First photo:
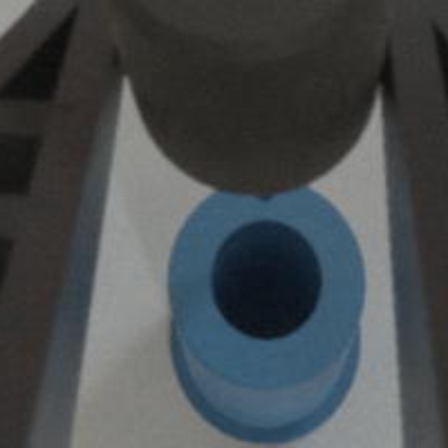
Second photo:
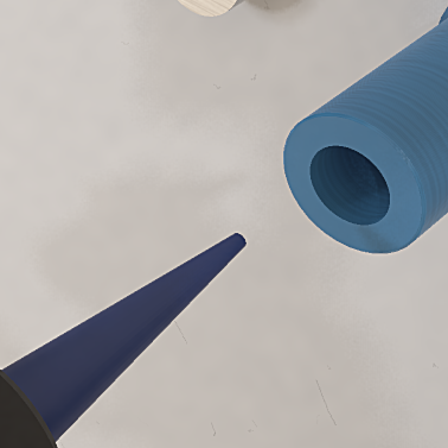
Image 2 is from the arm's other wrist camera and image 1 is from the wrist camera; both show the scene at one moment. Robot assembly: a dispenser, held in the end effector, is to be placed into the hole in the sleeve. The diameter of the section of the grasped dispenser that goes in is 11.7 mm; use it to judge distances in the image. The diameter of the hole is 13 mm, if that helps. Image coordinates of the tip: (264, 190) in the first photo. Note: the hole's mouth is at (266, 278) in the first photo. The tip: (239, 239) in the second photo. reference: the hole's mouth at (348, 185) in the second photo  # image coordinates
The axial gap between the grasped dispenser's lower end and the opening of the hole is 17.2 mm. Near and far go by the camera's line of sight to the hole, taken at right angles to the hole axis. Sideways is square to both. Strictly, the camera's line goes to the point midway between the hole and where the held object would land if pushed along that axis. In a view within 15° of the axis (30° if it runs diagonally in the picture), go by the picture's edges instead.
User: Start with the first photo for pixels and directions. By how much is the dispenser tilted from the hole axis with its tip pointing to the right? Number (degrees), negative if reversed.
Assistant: 1
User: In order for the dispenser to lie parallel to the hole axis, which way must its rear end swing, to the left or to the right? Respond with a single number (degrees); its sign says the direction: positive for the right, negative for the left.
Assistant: 1
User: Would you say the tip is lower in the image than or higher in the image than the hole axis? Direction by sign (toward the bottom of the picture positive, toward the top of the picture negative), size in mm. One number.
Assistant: -6.0
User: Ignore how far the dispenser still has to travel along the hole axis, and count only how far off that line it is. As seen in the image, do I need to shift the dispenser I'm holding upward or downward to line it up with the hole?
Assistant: downward
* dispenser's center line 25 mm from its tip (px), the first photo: (260, 130)
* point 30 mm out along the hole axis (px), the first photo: (267, 224)
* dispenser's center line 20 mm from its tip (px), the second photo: (142, 315)
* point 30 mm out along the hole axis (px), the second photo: (210, 292)
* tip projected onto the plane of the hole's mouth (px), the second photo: (314, 183)
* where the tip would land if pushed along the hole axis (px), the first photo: (264, 224)
